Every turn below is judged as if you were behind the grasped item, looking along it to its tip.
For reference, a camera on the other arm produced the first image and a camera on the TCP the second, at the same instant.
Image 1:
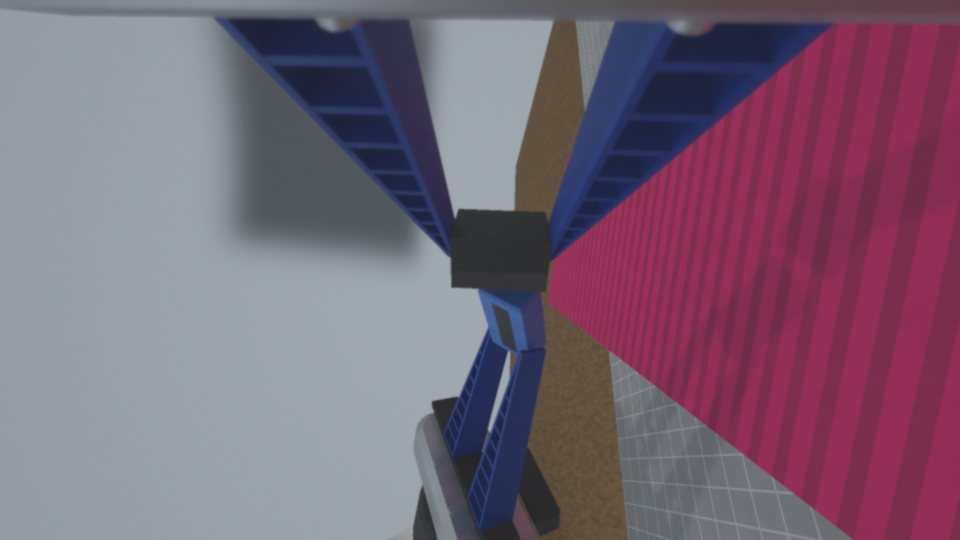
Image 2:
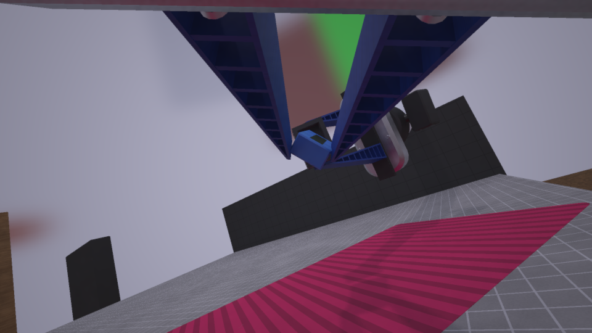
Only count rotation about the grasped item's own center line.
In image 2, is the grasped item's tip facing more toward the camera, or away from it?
away
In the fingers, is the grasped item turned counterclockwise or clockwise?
clockwise
